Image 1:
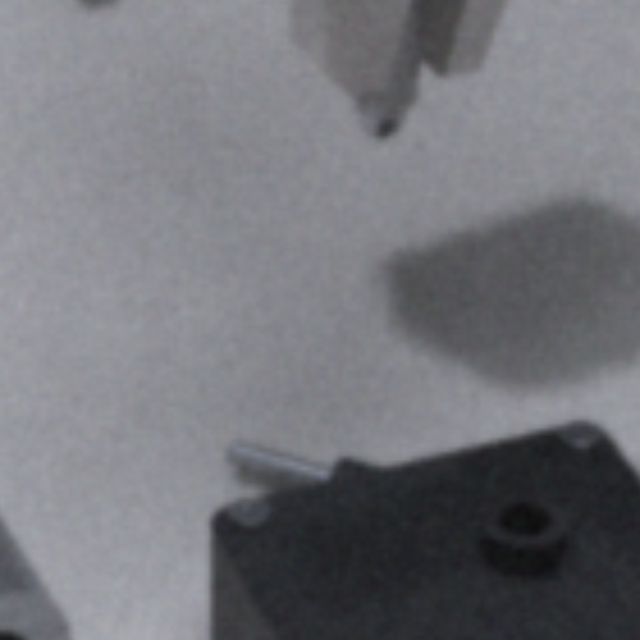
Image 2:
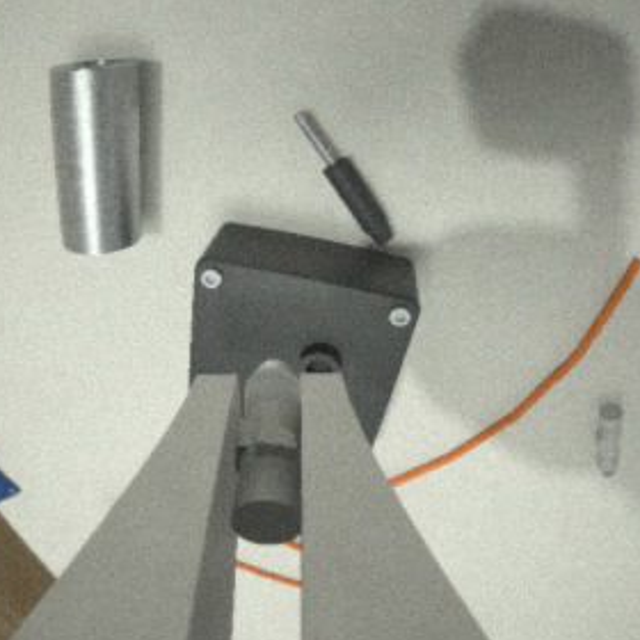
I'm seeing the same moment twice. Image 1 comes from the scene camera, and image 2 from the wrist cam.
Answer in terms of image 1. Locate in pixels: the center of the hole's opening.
(524, 519)
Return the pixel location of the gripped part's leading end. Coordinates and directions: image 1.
(378, 129)
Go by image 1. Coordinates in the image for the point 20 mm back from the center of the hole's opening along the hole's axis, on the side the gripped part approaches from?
(529, 406)
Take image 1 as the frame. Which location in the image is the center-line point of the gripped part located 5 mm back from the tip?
(382, 98)
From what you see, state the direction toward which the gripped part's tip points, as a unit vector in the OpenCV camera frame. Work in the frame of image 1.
[-0.11, 0.87, 0.48]
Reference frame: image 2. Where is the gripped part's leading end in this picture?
(274, 371)
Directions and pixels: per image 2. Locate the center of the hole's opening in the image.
(318, 371)
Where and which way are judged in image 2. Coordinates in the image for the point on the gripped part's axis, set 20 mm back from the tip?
(270, 451)
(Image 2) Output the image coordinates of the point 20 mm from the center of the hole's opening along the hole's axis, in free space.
(311, 417)
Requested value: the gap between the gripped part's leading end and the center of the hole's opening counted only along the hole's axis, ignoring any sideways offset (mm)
48.1
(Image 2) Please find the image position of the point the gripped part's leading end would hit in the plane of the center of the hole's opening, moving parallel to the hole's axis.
(304, 259)
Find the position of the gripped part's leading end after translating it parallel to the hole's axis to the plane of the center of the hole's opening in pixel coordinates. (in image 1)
(372, 401)
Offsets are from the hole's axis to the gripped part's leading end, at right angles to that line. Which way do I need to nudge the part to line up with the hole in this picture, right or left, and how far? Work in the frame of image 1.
Right, 22.5 mm
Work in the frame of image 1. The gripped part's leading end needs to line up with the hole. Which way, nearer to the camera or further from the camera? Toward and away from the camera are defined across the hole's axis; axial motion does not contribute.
nearer
